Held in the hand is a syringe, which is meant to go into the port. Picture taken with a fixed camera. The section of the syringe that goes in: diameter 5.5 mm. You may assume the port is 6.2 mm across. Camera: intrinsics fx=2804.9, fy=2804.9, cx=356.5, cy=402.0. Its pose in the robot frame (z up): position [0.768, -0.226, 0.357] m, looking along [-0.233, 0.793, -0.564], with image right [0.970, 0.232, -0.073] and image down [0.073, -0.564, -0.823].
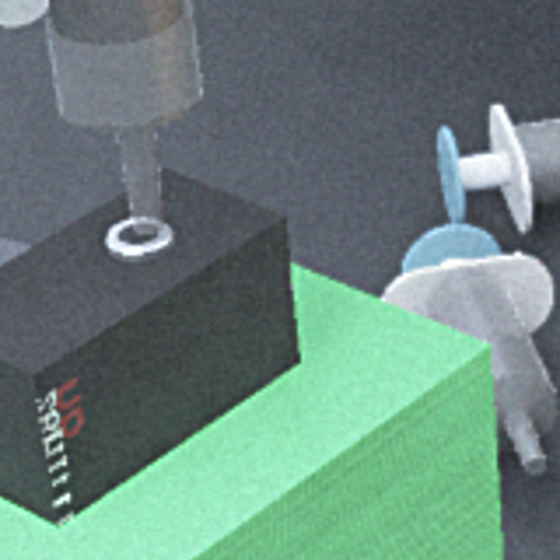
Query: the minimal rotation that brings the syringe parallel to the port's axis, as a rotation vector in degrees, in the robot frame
[2, 1, 0]

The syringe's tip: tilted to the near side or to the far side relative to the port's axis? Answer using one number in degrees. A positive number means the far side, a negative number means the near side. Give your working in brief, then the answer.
If it were straight, the syringe would be seen about 60° from end-on
It's seen about 62° from end-on
Its tail end leans 62 - 60 = 2° to the far side, so its tip points to the near side
Answer: -2

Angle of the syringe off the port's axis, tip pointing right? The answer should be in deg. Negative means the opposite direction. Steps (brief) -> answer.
Tip at [149, 227]
30 mm back along its center line: [121, 36]
If it were straight, that would be at [124, 39]
The difference has a component of 2.0 px left
At about 7.34 px/mm, that's 2.0 / 7.34 = 0.3 mm
Its tail end leans asin(0.3 / 30) = 1° that way, so its tip points right
Answer: 1

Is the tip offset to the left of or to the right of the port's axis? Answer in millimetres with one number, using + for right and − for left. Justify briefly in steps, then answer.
Tip at [149, 227], port at [138, 233]
Gap along the axis ≈ 0.2 mm
Pushed straight in, it lands at [149, 228]
Its miss has a component of 11.2 px right
Scale that way ≈ 7.04 px/mm
Offset = 11.2 / 7.04 = 1.6 mm
Answer: 1.6

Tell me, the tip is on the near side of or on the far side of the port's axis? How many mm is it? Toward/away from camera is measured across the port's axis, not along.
0.9 mm to the far side

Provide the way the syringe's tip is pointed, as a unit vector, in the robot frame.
[0.02, -0.03, -1.00]

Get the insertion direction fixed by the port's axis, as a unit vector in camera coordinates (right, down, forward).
[0.07, 0.82, 0.56]

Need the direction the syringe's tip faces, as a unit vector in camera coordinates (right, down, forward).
[0.09, 0.84, 0.54]

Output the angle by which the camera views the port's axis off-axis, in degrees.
60
